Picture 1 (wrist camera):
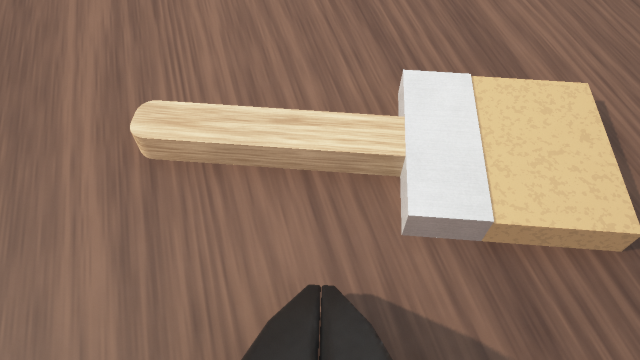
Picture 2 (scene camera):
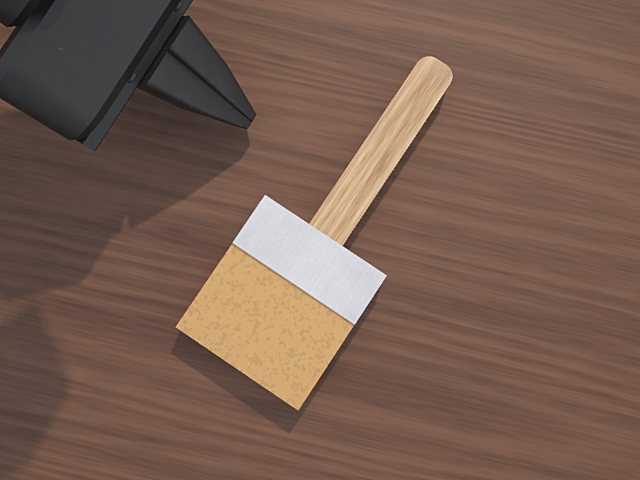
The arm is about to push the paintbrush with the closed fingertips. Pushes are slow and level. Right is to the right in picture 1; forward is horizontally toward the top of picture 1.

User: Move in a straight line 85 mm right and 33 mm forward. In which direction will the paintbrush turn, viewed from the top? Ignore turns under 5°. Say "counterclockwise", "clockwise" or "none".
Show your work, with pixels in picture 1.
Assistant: The push goes from (320, 299) to (579, 203).
In picture 1, it goes mostly right.
The center of mass is at (425, 147).
The push's line passes below the center of mass.
Pushing right, below the center of mass, turns it counterclockwise.
Answer: counterclockwise

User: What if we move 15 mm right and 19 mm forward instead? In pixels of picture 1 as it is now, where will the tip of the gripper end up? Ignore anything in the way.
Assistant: (369, 239)
